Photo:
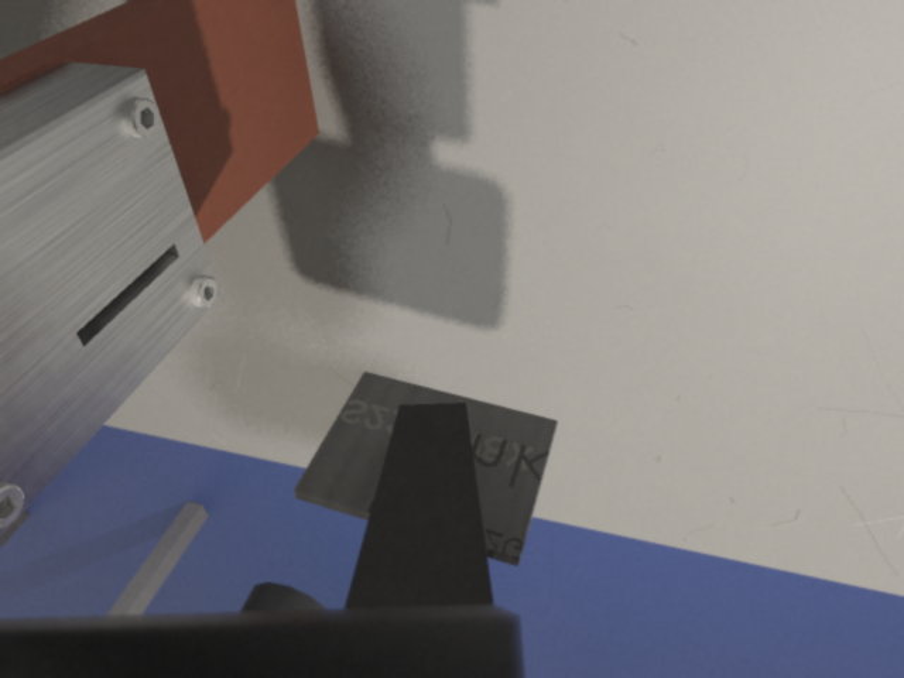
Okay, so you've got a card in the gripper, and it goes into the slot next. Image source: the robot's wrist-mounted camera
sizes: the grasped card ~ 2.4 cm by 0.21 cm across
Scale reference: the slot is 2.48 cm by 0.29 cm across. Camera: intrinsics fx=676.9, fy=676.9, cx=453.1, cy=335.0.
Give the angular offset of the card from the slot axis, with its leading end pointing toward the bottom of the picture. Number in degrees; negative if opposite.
-2.5

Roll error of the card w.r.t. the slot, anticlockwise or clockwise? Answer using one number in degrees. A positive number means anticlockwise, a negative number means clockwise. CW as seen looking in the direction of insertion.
0.0

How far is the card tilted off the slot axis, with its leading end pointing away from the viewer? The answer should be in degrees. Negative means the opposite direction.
-2.4

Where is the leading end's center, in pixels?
(331, 429)

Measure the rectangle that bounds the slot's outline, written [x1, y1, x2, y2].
[76, 243, 179, 347]

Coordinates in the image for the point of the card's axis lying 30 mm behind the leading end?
(526, 483)

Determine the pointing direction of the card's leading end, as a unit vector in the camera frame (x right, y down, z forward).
[-0.95, -0.22, 0.22]

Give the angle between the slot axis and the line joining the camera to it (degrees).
49.7°

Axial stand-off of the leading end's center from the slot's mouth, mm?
39.0 mm

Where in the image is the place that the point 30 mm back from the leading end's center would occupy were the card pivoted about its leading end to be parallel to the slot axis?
(527, 475)

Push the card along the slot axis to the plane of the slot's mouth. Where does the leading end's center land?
(117, 380)
